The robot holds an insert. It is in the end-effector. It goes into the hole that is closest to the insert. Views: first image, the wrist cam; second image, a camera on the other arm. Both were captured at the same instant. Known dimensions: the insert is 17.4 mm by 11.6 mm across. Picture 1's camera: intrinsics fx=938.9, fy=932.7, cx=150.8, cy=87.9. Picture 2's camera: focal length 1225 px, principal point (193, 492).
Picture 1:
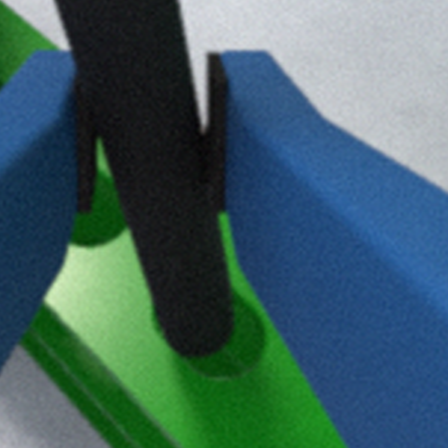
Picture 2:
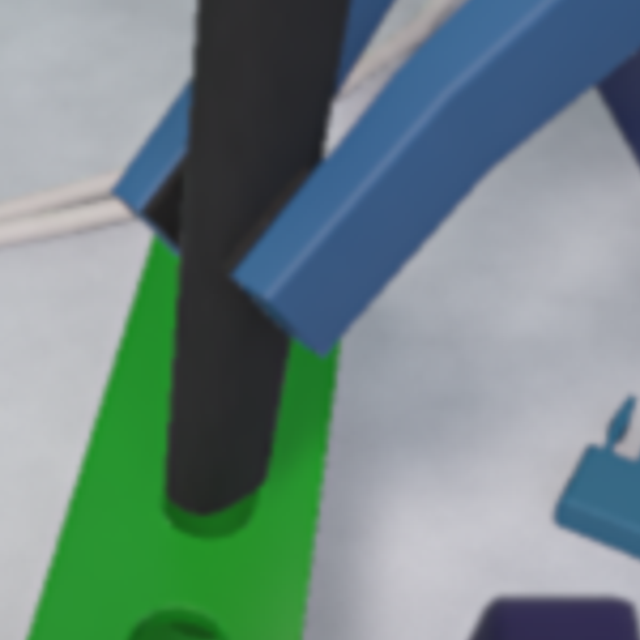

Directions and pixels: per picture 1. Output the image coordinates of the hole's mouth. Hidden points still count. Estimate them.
(209, 323)
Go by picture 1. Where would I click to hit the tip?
(197, 309)
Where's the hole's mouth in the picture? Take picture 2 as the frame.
(211, 487)
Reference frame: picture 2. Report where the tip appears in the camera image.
(216, 479)
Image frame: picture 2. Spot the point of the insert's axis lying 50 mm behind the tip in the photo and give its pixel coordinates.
(247, 222)
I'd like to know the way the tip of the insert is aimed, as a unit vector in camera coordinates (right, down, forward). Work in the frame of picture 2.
[-0.06, 0.61, 0.79]
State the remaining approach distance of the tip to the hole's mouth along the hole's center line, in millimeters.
3.9 mm
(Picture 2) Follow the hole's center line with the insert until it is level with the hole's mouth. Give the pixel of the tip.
(215, 496)
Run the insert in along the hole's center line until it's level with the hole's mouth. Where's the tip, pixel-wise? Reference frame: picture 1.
(198, 320)
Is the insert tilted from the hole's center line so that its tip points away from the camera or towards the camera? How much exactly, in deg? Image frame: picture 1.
0°
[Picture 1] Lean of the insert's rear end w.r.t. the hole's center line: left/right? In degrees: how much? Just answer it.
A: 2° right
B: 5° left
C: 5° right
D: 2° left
B
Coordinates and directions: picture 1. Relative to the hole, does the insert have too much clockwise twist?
Yes.
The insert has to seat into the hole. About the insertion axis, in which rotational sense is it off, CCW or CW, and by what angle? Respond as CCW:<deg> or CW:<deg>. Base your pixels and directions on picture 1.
CW:42
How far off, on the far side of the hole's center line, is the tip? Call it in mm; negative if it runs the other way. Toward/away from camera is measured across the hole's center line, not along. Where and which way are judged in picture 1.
0.6
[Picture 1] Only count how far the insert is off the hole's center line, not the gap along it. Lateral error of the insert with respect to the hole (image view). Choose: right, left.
Left
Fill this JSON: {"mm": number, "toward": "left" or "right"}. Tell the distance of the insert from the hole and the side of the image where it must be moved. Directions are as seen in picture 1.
{"mm": 1.7, "toward": "right"}
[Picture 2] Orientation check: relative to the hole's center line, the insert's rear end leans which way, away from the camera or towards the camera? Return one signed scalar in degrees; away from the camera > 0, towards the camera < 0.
-3
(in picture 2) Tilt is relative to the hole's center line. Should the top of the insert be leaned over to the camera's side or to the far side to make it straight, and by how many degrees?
To the far side, 3 degrees.
